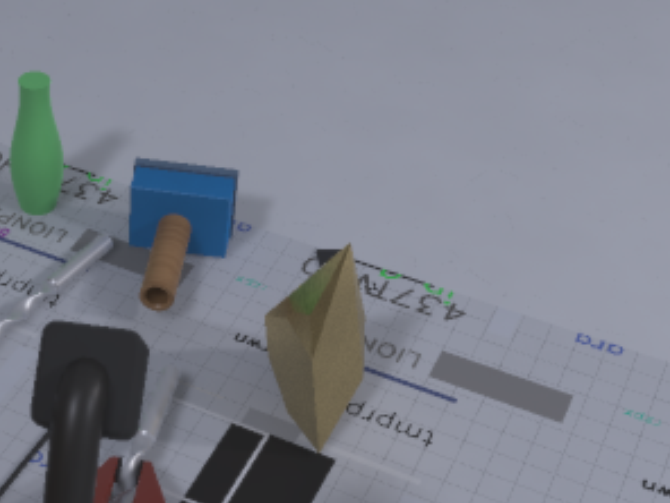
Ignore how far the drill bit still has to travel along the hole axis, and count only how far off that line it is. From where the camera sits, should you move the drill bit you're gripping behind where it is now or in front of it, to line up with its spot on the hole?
In front
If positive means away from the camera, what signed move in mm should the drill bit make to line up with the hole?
-5.6 mm
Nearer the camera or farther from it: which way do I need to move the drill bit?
Nearer the camera.
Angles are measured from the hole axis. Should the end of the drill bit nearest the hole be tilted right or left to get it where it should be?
left
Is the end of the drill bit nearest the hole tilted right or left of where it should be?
right
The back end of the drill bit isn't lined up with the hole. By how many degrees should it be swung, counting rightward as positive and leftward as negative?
+6°
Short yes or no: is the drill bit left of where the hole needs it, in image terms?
No
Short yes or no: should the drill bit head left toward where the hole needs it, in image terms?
Yes
